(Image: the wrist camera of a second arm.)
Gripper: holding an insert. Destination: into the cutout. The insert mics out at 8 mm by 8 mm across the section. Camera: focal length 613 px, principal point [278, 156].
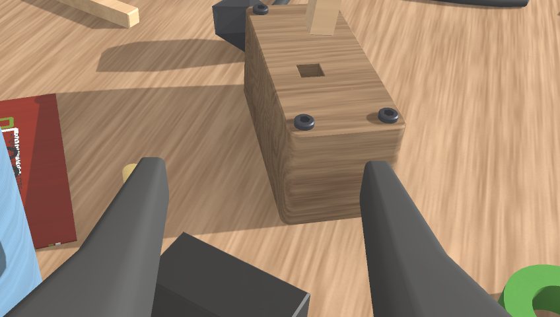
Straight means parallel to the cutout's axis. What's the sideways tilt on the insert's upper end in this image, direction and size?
Right, 6°
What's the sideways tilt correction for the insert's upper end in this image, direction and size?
Left, 6°
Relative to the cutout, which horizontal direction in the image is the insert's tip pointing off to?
Left
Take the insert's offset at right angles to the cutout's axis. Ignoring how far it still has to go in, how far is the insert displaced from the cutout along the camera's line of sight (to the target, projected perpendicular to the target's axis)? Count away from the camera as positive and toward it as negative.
-2.6 mm
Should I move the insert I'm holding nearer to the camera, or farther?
I should move it farther.
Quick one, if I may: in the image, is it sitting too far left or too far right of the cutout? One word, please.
right
